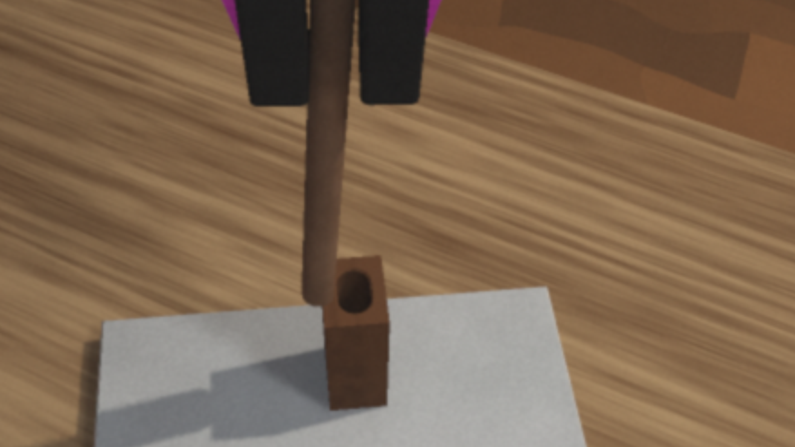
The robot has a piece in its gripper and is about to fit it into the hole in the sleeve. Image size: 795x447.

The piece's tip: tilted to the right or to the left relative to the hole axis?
left
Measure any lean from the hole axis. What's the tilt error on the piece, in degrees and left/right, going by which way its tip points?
4° left
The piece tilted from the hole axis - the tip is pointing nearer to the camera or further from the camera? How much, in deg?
nearer, 1°
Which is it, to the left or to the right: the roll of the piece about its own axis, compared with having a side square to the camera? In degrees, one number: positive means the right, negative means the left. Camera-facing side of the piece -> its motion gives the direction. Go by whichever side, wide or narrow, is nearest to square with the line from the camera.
3
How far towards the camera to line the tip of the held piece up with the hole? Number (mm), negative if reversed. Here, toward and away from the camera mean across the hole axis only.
0
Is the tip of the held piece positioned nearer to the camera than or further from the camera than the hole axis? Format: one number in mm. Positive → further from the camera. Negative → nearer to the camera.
0
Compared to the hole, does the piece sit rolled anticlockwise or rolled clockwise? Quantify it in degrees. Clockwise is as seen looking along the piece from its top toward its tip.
clockwise, 4°
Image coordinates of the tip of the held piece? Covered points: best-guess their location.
[317, 285]
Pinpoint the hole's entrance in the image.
[353, 290]
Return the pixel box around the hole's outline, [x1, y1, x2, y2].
[336, 269, 370, 312]
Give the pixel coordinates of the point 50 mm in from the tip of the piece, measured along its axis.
[331, 27]
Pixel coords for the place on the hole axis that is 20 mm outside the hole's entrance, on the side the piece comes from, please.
[351, 208]
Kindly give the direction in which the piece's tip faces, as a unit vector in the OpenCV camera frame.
[-0.08, 0.56, 0.82]
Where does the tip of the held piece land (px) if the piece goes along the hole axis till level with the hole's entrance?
[318, 294]
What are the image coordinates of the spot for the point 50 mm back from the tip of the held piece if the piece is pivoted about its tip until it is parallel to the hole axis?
[299, 30]
